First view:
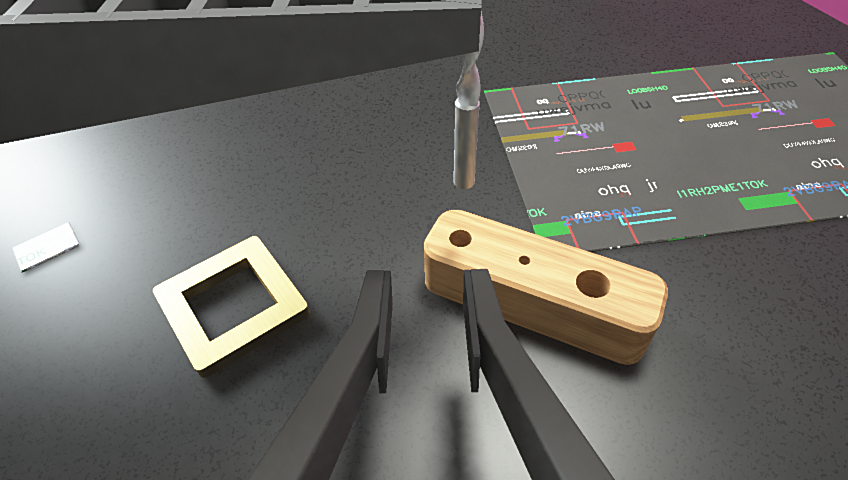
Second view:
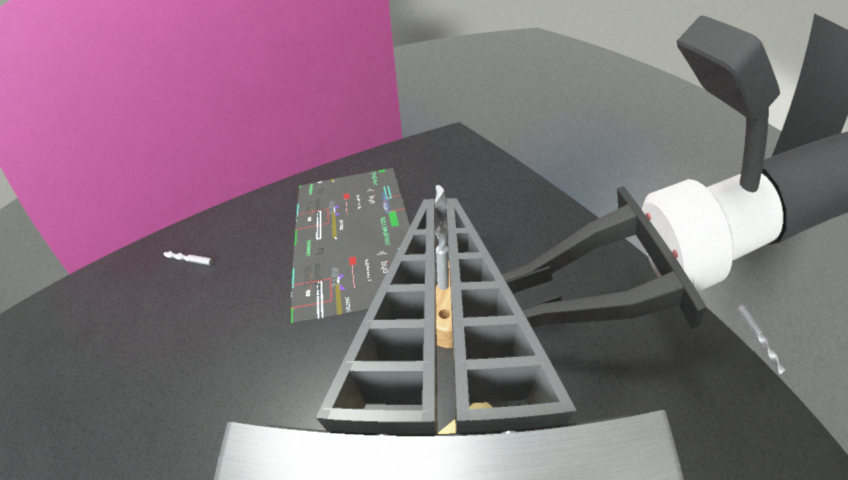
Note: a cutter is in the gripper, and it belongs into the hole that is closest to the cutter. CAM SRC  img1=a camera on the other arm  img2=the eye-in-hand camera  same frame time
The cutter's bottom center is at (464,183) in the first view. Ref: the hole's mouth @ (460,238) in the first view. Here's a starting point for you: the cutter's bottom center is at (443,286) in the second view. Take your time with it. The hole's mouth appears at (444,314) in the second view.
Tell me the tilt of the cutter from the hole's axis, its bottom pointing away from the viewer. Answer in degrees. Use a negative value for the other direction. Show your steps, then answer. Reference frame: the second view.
If it were straight, the cutter would be seen about 40° from end-on
It's seen about 40° from end-on
Its tail end leans 40 - 40 = 0°
So: 0

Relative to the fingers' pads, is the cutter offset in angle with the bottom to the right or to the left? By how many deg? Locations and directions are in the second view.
0 degrees
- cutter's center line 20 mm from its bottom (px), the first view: (466,134)
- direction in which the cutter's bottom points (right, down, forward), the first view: [0.02, 0.64, 0.77]
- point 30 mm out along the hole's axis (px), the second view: (443,284)
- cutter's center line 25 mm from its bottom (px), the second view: (442,257)
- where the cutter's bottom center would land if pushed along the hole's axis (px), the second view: (444,313)
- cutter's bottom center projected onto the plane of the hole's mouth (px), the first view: (461,238)
